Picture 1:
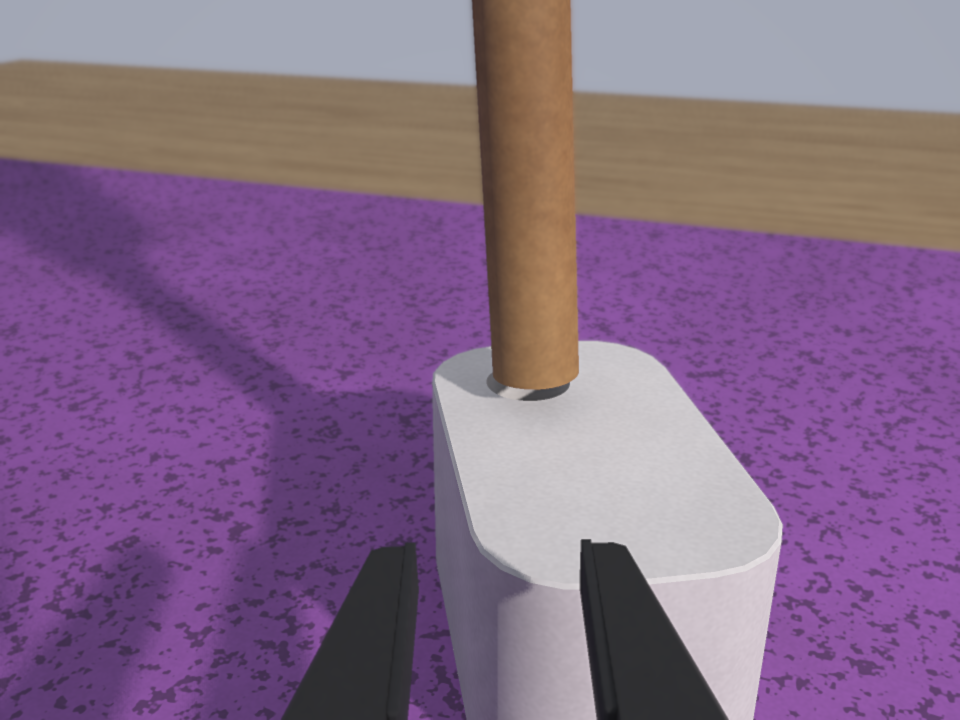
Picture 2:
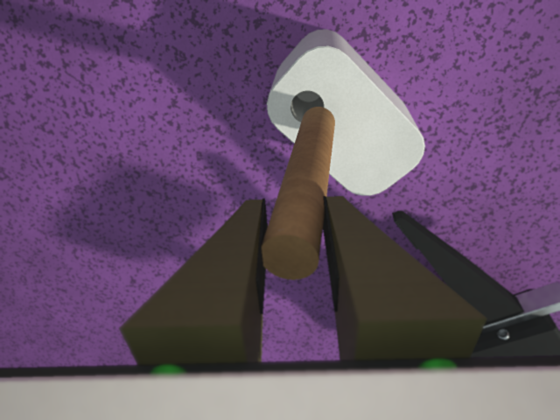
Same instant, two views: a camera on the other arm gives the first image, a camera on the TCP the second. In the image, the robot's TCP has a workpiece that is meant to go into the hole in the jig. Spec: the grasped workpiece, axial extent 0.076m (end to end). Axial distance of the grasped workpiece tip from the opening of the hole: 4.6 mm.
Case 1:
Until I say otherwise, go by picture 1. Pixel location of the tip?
(535, 372)
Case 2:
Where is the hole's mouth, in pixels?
(528, 381)
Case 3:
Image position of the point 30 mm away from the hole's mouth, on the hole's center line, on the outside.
(532, 190)
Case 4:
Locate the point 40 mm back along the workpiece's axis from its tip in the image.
(524, 89)
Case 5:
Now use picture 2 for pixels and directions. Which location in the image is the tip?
(318, 123)
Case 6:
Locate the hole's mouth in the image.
(307, 107)
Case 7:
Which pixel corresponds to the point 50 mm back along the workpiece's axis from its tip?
(303, 192)
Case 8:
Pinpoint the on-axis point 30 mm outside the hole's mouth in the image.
(304, 140)
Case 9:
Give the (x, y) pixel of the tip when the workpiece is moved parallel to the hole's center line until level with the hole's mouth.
(318, 118)
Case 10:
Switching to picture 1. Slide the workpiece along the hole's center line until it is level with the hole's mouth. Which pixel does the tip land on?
(535, 400)
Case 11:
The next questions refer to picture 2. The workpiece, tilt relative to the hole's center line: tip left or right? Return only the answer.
Right
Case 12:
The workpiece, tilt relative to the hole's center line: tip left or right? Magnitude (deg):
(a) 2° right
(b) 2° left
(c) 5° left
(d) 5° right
d
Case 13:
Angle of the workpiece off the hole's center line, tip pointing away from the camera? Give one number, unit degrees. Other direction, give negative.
0
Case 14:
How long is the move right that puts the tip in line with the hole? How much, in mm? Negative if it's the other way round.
-4.4
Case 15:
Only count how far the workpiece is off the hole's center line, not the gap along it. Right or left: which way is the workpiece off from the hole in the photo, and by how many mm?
Right, 4.4 mm
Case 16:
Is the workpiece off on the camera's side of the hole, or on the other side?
the other side
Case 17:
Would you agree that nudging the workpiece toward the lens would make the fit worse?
No
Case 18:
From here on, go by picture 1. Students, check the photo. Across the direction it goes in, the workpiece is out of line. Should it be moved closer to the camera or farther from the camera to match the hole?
Farther
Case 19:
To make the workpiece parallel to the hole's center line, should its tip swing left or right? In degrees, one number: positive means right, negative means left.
-3
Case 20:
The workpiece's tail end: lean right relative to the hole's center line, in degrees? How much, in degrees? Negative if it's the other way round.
-3
